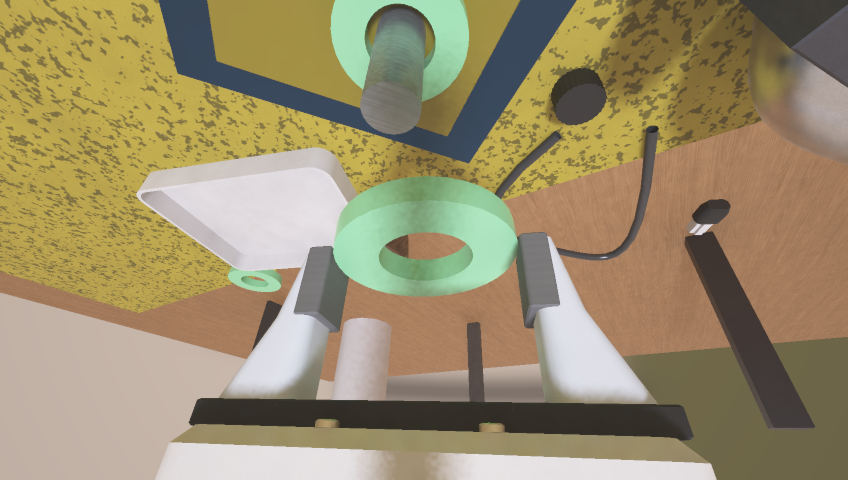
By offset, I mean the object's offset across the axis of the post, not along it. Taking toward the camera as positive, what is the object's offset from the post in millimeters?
-17.6 mm

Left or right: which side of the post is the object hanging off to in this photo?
right

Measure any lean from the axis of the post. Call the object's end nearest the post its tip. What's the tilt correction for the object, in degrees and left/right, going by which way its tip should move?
3° right

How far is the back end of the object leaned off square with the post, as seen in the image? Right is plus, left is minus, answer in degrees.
3°

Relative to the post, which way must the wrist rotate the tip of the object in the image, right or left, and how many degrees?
Right, 3 degrees
